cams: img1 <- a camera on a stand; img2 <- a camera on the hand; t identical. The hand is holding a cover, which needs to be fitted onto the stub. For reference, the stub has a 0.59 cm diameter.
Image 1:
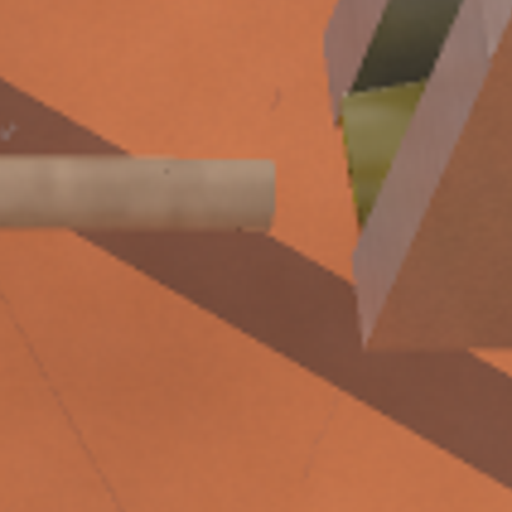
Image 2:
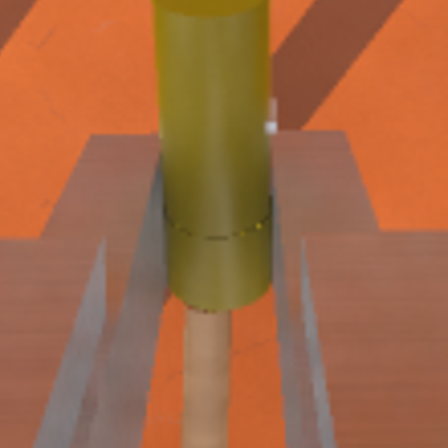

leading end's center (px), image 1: (352, 172)
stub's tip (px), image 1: (270, 194)
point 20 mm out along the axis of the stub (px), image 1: (510, 196)
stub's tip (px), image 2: (208, 302)
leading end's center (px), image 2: (220, 277)
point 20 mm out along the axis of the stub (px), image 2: (213, 149)
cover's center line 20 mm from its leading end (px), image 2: (215, 137)
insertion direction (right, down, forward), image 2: [-0.03, 0.97, 0.26]
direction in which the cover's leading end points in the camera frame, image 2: [0.02, 0.85, 0.52]
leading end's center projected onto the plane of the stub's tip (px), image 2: (218, 322)
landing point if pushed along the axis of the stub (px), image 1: (280, 171)
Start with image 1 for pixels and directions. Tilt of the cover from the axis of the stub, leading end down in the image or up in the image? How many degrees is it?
11 degrees down
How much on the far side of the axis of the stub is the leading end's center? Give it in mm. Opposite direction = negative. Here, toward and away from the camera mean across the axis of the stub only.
-5.5
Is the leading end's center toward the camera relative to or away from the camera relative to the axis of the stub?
toward
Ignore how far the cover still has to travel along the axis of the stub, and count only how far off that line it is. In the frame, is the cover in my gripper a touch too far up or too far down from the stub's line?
up
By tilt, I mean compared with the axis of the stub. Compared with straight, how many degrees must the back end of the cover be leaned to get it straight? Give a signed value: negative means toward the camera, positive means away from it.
+12°
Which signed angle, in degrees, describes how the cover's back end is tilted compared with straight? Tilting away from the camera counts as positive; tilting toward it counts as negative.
-12°
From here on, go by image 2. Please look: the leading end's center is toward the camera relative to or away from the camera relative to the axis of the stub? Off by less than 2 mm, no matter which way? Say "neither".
toward
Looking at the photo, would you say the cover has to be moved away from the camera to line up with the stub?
Yes
